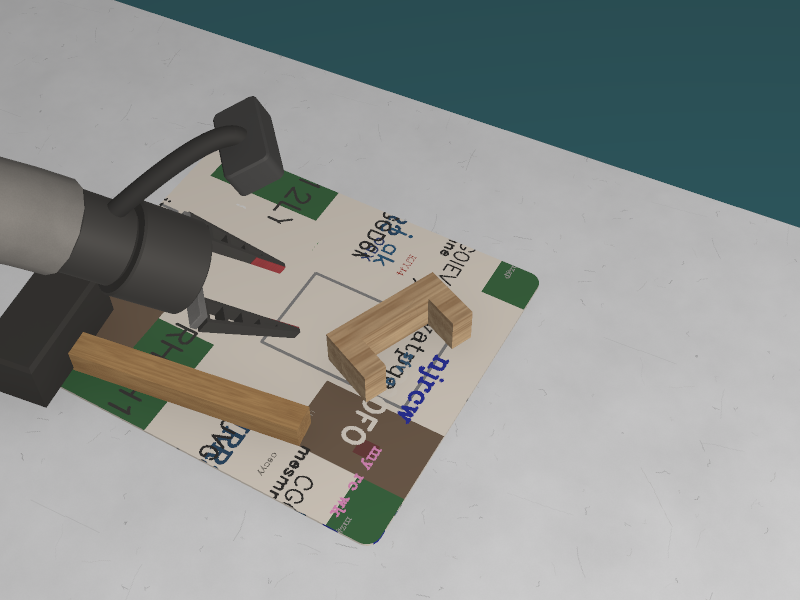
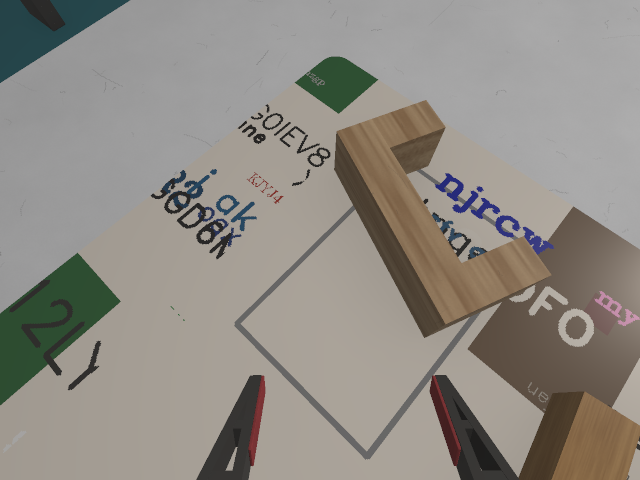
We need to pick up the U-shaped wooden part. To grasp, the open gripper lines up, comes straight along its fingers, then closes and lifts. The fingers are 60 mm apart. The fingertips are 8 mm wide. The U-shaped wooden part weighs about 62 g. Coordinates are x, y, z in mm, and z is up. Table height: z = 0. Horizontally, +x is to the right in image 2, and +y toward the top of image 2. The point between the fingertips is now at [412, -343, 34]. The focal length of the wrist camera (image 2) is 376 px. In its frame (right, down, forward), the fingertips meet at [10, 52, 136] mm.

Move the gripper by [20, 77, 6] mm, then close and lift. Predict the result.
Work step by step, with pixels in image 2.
Open fingertips: [319, 190] and [458, 190]
Their height above the table: 40 mm
Way in: clear.
Between the pads: nothing. They close 5 mm to the side of it.
Answer: The fingers miss it, and close on air.

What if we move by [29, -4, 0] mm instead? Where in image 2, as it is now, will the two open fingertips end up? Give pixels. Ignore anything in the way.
[344, 394] and [512, 394]

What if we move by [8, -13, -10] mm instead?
[287, 423] and [448, 422]
